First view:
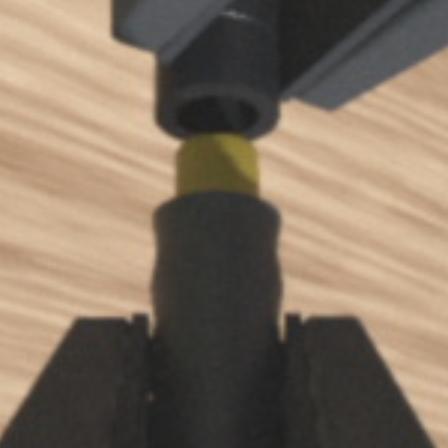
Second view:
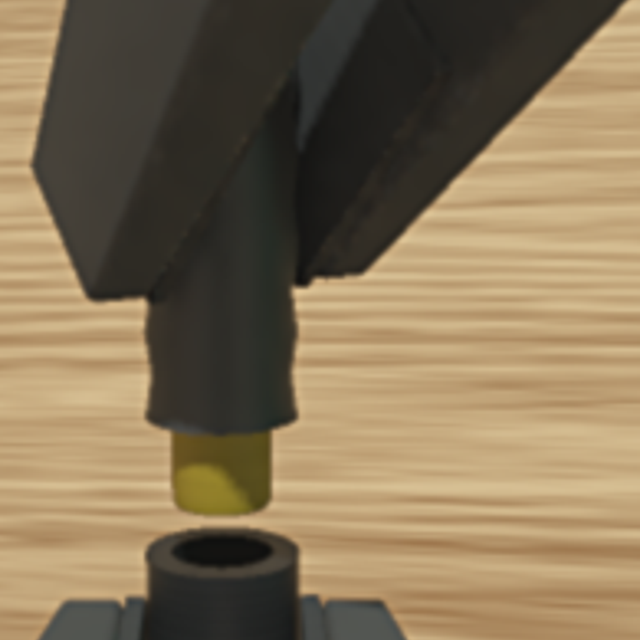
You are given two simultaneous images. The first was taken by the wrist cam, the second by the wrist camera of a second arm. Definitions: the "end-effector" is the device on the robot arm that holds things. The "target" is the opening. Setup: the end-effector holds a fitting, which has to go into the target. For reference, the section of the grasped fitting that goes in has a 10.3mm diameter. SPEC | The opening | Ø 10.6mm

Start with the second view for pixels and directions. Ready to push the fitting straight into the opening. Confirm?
Yes. It's lined up and straight, so slide it straight in.
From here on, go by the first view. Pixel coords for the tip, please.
(216, 153)
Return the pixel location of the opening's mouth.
(216, 116)
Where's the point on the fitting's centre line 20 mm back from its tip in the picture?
(216, 306)
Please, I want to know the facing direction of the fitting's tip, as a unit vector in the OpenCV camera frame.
[0.00, -0.85, 0.52]
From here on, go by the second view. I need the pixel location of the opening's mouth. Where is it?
(222, 550)
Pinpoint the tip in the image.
(222, 502)
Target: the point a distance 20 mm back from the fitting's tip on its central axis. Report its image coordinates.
(220, 308)
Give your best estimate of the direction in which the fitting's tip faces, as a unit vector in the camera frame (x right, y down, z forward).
[0.01, 0.99, 0.16]
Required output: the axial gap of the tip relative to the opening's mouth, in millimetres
5
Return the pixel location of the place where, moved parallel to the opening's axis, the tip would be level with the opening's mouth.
(222, 550)
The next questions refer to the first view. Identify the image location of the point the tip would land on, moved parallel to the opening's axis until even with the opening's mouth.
(216, 116)
